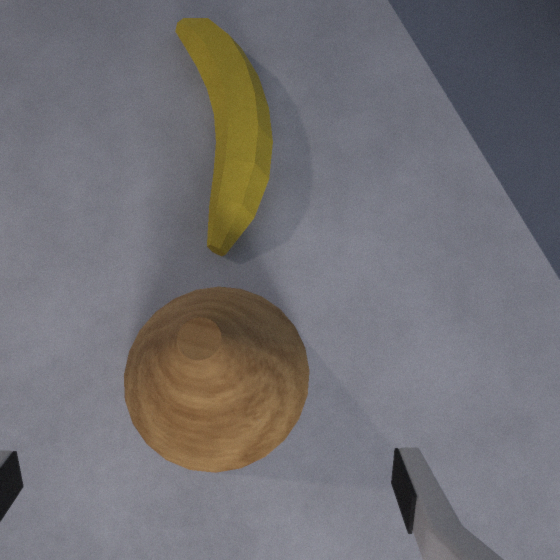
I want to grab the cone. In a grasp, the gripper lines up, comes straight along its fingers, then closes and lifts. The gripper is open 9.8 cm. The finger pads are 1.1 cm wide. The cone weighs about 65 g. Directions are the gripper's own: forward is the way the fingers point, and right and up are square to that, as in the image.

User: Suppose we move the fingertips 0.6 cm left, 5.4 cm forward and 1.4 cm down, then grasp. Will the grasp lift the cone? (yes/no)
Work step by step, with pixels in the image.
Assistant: Open fingertips: [78, 400] and [338, 399]
Their height above the table: 1.6 cm
Way in: clear.
The fingers overlap it by 1.7 cm from their tips.
They meet a corner or a slope.
That's too steep for friction to hold.
Answer: no
